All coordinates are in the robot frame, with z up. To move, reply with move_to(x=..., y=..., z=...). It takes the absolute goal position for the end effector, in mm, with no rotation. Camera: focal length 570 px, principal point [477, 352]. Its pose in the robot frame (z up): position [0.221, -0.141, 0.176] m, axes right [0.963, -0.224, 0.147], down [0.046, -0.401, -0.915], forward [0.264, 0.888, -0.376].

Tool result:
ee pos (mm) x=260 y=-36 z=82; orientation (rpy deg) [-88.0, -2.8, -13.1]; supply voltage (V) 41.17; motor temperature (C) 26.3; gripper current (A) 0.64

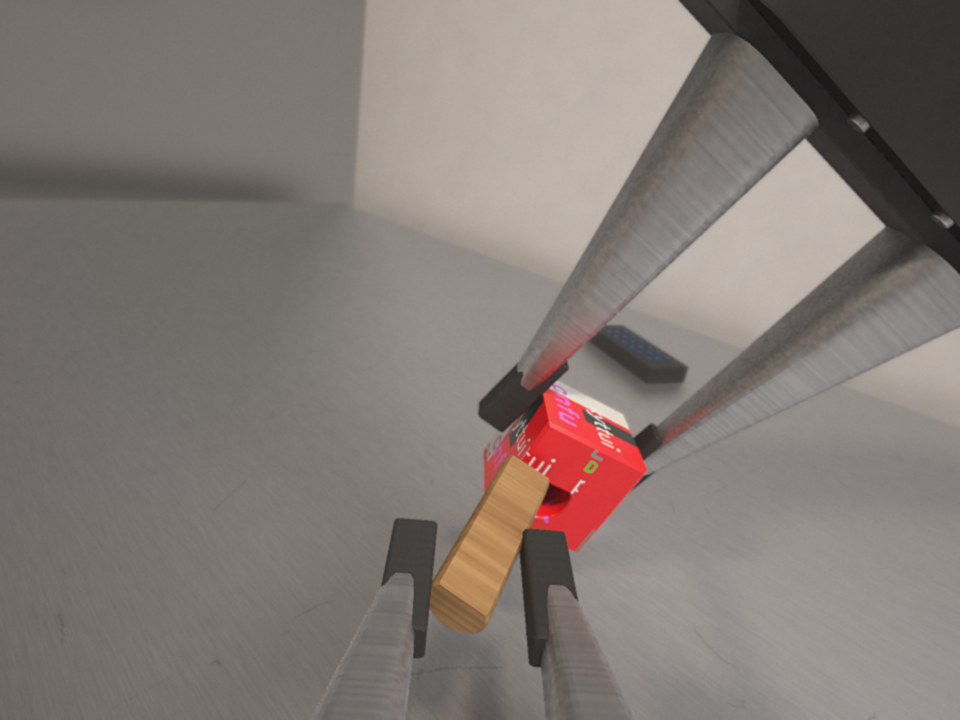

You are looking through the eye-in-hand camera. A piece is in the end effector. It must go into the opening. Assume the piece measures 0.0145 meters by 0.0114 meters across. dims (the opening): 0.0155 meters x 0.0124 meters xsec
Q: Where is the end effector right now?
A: x=260 y=-36 z=82
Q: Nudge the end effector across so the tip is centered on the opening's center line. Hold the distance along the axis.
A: move_to(x=267, y=-37, z=73)
